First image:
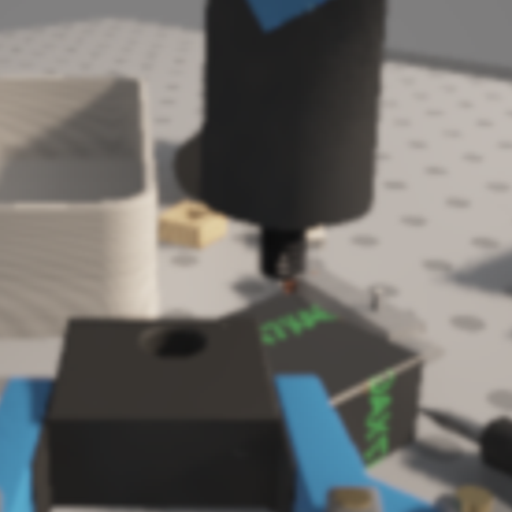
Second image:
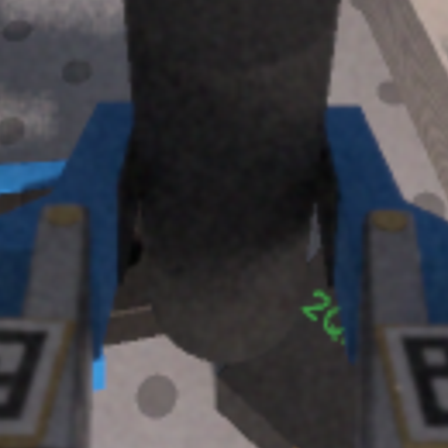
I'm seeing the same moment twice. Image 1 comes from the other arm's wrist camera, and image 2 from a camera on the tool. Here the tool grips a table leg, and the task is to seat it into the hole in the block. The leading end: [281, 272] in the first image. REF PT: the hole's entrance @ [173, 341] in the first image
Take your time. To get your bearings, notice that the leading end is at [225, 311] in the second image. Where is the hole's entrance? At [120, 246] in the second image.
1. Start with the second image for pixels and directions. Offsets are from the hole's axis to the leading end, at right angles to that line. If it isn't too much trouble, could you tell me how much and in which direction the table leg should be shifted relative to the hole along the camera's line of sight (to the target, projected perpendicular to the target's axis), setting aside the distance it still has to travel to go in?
20.1 mm away from the camera

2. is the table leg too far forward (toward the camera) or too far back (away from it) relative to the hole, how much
too far forward, 20.1 mm
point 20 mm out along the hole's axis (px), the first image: [173, 235]
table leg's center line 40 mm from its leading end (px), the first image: [291, 69]
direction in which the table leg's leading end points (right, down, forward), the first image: [0.00, 0.93, 0.36]
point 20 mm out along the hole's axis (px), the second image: [113, 205]
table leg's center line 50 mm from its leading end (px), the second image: [227, 199]
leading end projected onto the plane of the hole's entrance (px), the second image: [225, 317]
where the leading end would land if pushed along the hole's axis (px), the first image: [280, 288]
